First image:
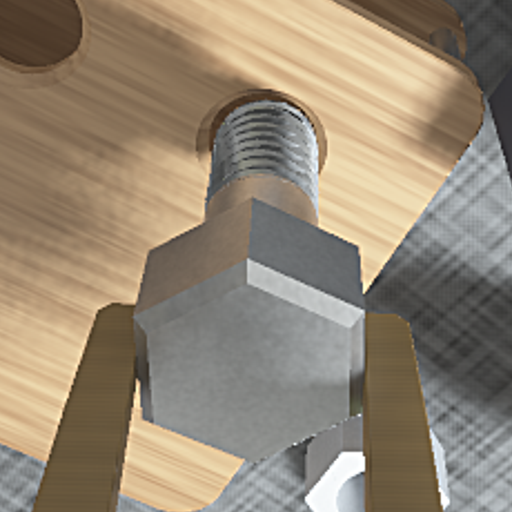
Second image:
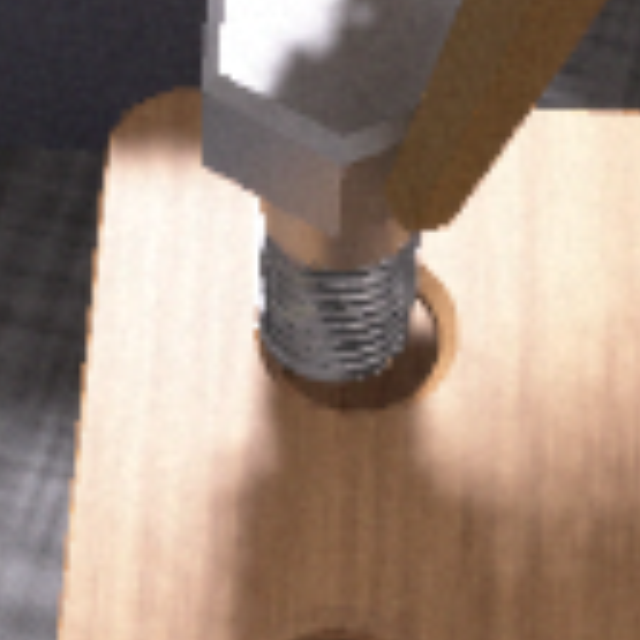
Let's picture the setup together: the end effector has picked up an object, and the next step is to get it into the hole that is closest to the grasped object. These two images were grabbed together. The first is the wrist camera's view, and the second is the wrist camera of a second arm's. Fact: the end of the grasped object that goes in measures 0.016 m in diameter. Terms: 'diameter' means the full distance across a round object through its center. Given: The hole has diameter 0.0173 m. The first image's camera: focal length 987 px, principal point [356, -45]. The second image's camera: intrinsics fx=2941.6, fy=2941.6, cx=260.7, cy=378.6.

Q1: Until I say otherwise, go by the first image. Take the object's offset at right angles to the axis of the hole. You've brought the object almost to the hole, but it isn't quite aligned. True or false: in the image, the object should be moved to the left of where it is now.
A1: True
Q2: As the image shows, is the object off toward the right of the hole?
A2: Yes
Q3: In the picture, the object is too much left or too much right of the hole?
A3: Too much right
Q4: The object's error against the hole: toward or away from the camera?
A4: Toward
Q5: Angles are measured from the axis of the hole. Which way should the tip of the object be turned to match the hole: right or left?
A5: Right
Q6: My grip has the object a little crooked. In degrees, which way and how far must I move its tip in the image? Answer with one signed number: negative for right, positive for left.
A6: -2.2°
